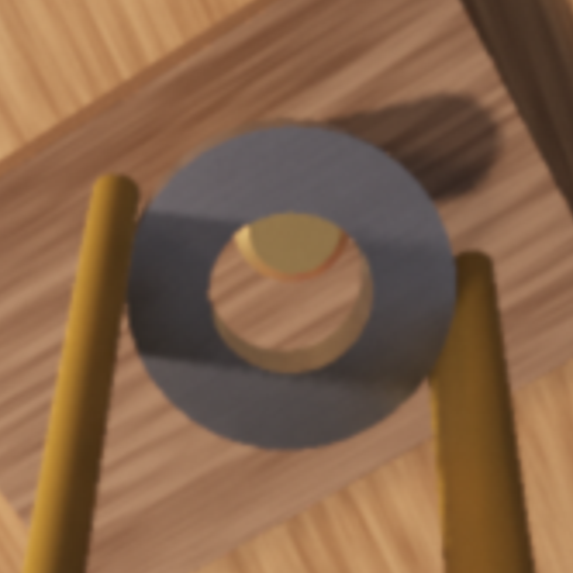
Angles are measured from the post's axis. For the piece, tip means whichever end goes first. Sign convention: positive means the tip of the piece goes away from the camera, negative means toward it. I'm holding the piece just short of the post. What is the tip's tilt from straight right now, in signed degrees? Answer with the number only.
6
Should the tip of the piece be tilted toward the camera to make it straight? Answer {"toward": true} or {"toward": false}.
{"toward": true}
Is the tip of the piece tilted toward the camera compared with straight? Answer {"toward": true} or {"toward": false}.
{"toward": false}
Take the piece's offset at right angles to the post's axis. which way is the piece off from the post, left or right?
left
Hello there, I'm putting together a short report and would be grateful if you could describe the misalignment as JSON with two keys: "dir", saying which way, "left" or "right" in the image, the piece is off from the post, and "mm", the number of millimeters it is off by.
{"dir": "left", "mm": 3}
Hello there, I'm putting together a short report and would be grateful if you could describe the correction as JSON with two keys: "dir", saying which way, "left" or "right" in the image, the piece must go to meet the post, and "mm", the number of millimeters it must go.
{"dir": "right", "mm": 3}
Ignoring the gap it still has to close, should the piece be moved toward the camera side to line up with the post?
No
